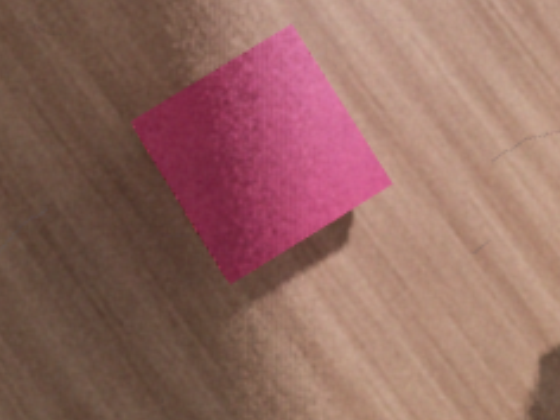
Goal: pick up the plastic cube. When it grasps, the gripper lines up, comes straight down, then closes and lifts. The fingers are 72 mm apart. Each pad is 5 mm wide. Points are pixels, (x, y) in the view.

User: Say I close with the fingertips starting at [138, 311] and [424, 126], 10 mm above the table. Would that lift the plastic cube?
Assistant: Yes.
